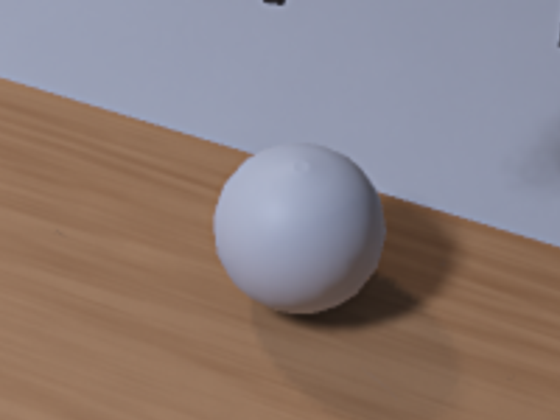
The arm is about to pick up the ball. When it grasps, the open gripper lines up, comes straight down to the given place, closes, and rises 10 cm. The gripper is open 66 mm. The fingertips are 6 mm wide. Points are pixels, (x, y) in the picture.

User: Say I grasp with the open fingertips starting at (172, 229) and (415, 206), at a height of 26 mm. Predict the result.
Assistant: It's held firmly, and lifts cleanly.
